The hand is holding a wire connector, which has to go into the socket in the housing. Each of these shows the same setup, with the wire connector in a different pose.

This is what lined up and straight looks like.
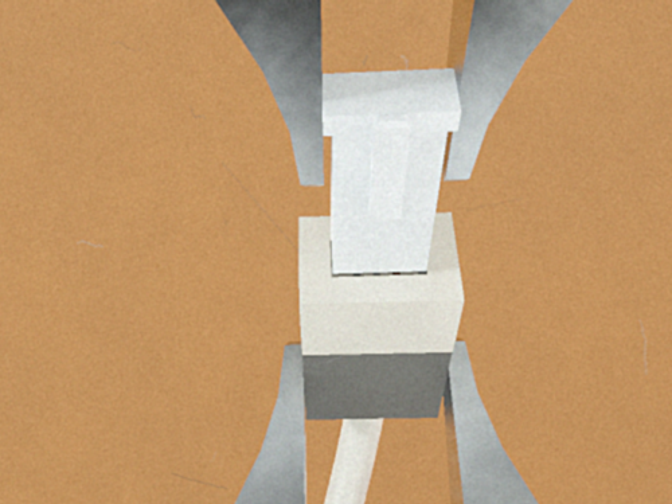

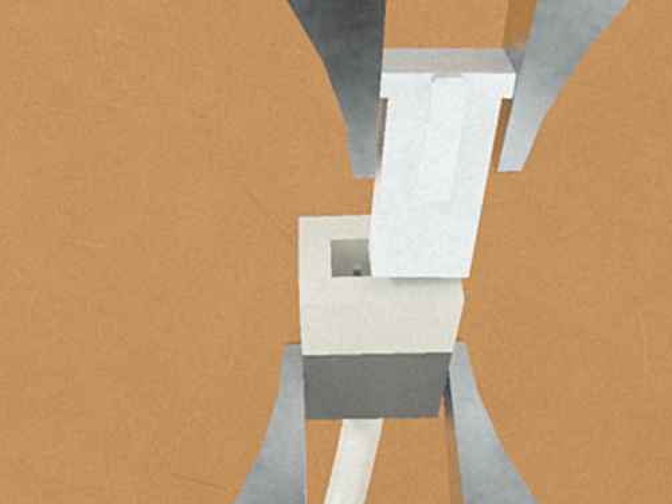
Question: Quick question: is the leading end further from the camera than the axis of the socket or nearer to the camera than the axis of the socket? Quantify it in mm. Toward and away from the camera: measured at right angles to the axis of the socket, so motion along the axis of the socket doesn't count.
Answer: Nearer, 1.3 mm
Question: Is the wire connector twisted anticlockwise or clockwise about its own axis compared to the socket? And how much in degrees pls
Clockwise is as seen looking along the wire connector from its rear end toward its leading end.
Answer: 0.0°

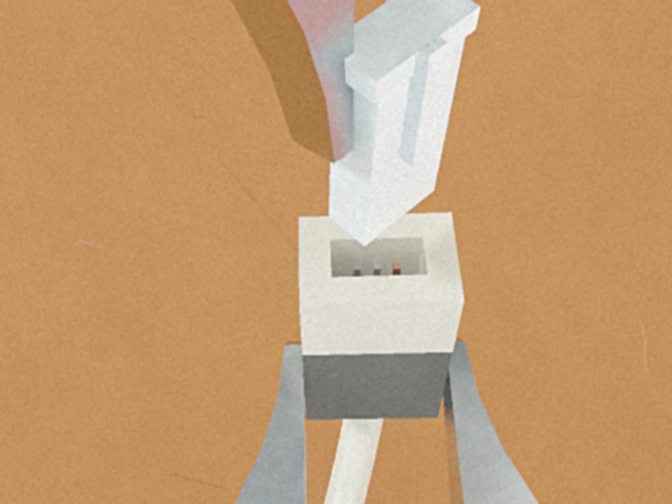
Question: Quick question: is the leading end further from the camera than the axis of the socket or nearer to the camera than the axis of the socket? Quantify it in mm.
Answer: 0.0 mm
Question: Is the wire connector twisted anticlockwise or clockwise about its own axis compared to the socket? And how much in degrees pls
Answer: Anticlockwise, 42.8°

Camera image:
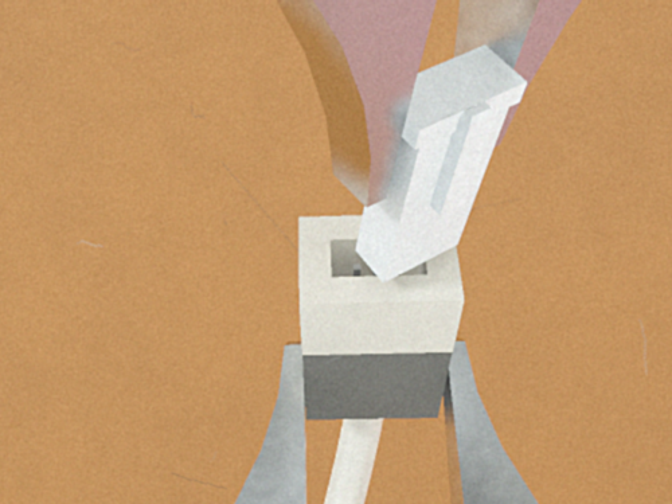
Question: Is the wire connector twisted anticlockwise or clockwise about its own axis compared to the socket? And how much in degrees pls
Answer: Anticlockwise, 33.1°

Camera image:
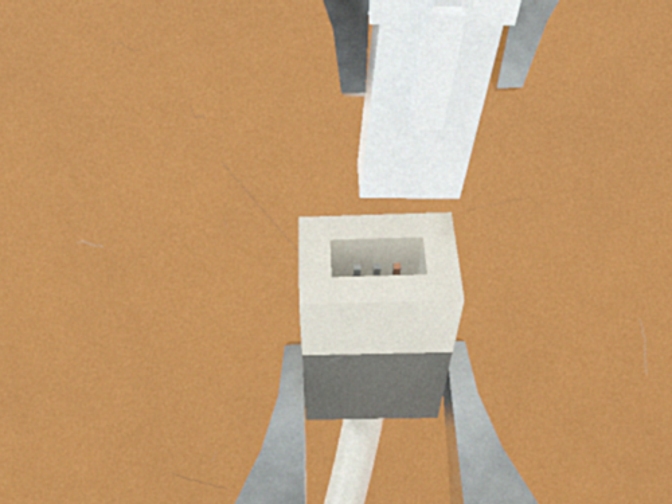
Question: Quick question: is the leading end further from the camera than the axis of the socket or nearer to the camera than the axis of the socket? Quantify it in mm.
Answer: Further, 2.9 mm
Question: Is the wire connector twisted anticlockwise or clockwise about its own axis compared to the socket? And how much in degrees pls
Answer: Clockwise, 0.4°

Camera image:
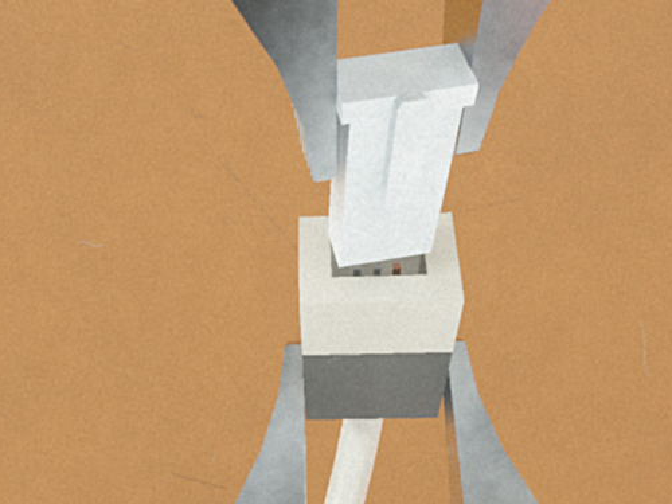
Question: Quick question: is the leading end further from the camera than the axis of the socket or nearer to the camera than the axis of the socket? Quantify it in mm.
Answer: 0.0 mm
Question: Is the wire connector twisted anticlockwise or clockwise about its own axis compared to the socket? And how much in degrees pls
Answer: Anticlockwise, 11.7°

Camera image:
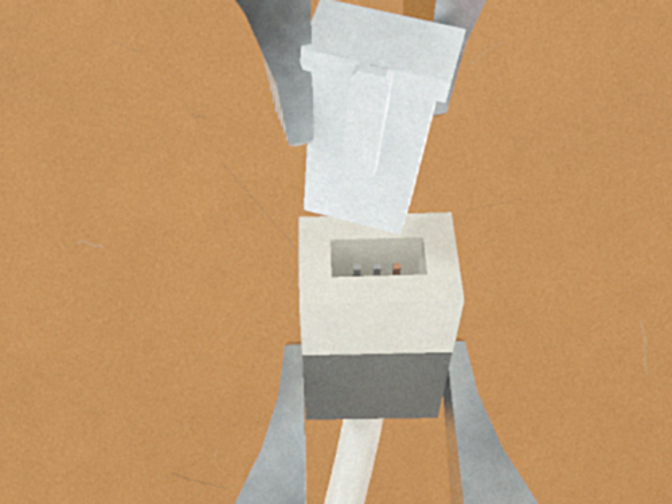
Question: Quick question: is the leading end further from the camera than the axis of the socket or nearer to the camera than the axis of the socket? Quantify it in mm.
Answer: Further, 0.1 mm
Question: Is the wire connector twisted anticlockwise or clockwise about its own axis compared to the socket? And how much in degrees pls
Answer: Clockwise, 16.9°

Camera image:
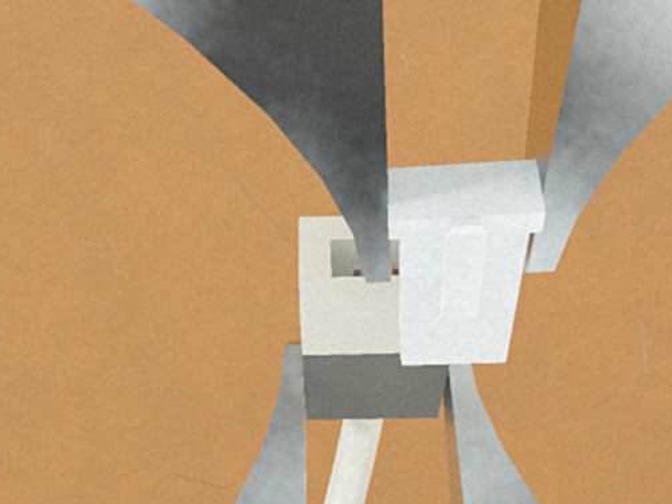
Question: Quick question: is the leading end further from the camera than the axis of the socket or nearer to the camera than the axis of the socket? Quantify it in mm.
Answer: Nearer, 9.4 mm
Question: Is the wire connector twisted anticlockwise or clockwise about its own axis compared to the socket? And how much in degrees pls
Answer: Clockwise, 2.1°
